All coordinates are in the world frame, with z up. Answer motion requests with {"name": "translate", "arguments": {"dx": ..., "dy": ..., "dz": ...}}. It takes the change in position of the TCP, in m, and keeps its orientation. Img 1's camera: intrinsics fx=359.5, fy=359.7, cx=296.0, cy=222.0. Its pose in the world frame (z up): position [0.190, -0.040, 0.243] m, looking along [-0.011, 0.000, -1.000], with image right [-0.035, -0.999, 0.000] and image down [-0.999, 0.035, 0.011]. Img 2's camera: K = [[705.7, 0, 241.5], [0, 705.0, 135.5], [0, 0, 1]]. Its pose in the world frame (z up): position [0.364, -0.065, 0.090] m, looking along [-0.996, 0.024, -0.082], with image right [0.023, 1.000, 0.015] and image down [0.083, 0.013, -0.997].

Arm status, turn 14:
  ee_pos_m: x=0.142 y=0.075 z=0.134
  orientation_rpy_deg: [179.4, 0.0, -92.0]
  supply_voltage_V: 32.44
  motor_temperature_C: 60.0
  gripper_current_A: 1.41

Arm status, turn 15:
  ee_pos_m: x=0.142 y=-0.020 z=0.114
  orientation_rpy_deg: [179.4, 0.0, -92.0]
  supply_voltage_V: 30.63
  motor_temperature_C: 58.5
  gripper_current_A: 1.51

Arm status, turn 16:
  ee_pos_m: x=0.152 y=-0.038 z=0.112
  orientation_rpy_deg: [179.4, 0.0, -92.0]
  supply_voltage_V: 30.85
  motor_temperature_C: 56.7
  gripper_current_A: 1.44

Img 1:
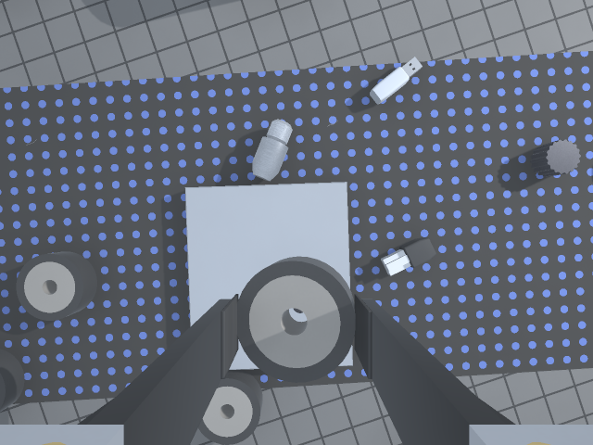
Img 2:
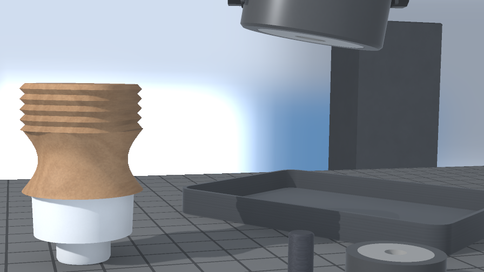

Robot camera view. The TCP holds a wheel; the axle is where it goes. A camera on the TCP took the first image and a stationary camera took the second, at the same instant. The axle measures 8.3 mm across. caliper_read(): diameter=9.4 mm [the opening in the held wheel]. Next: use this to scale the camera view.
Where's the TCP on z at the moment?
0.112 m

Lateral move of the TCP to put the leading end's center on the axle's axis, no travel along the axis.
{"name": "translate", "arguments": {"dx": -0.013, "dy": 0.000, "dz": 0.000}}
